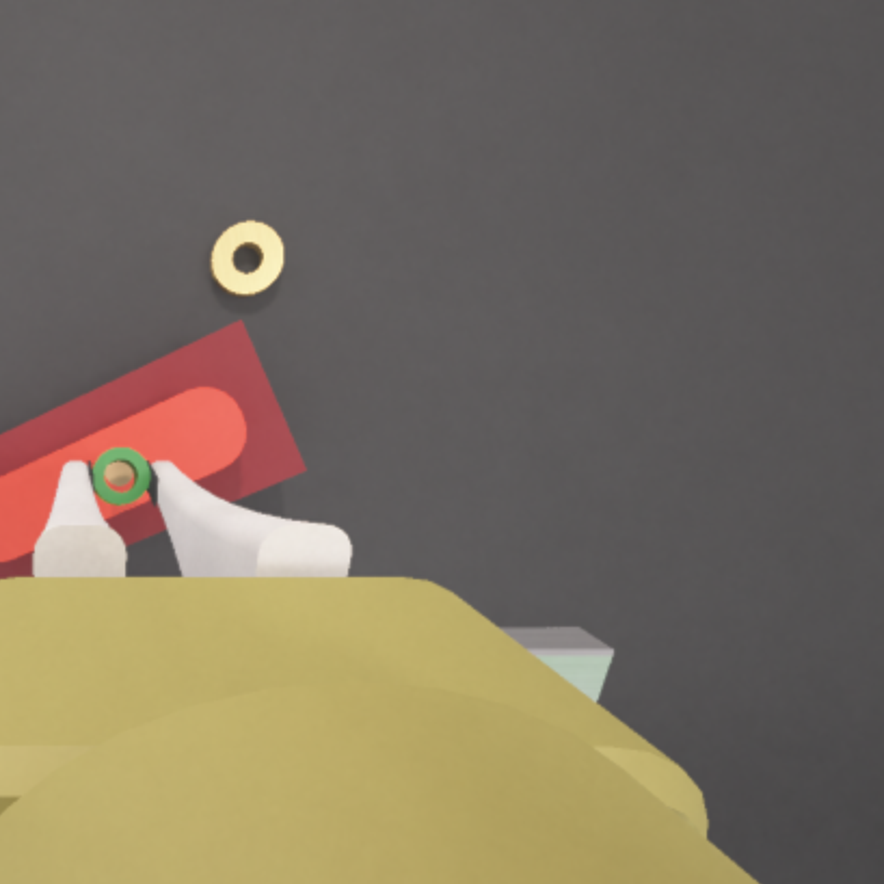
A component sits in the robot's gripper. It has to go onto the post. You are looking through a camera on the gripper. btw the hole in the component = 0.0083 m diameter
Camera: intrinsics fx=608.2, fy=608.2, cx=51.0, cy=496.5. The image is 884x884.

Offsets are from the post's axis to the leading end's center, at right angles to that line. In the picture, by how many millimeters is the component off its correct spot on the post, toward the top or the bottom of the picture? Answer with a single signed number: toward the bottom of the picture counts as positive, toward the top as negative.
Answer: +0.9 mm

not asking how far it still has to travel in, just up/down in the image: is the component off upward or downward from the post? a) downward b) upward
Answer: a

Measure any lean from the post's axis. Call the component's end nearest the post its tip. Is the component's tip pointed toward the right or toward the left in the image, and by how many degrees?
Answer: Toward the left, 8°

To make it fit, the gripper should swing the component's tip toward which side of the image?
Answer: Right

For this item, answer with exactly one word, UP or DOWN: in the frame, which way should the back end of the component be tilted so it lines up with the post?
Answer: DOWN
